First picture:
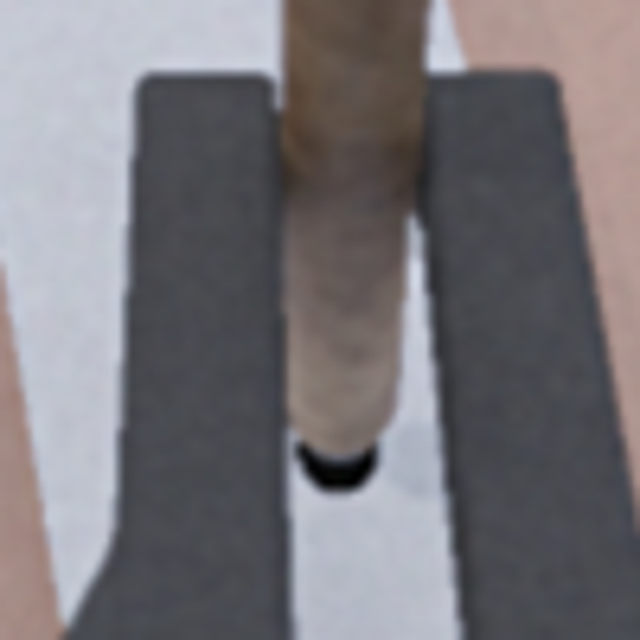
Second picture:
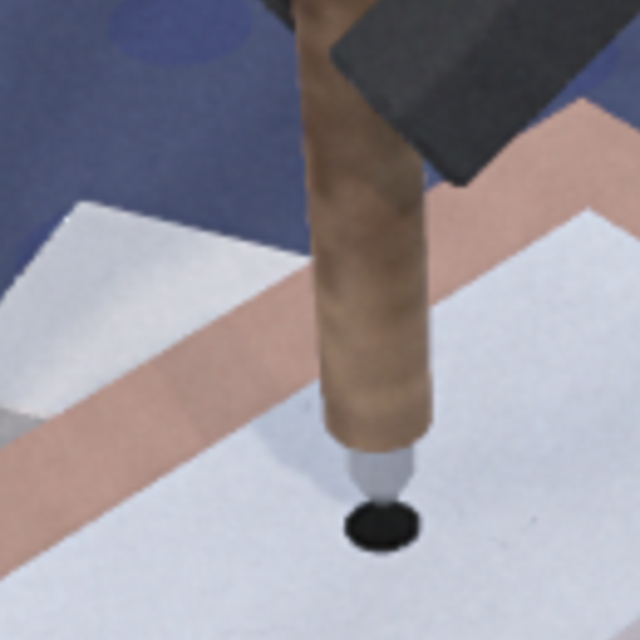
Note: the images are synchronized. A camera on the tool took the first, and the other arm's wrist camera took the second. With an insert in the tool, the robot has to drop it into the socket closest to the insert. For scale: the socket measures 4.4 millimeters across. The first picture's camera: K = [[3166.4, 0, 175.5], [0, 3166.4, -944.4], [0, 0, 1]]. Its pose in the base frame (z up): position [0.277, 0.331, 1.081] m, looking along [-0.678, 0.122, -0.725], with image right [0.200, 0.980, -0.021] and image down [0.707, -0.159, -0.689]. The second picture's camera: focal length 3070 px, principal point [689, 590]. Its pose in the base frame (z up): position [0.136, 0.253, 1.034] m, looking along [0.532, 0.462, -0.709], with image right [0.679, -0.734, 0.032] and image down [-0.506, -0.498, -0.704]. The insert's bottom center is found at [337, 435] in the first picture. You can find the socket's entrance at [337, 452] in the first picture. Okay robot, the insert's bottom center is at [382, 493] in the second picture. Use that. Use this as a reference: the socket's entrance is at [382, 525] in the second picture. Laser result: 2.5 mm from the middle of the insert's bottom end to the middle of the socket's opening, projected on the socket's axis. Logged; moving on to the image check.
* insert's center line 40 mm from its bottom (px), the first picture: [352, 77]
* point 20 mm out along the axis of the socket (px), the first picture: [344, 294]
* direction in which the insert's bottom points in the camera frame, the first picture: [0.02, 0.69, 0.72]
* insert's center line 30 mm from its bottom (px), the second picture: [358, 48]
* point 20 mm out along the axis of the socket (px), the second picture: [367, 248]
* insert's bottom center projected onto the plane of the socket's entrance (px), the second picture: [384, 525]
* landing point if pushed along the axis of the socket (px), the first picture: [337, 453]
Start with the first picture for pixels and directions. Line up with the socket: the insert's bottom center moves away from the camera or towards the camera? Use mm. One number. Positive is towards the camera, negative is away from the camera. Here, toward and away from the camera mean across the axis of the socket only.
-0.1
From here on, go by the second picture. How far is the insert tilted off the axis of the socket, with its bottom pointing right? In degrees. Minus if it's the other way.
0.0
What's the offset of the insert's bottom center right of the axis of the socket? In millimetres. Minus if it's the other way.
+0.1
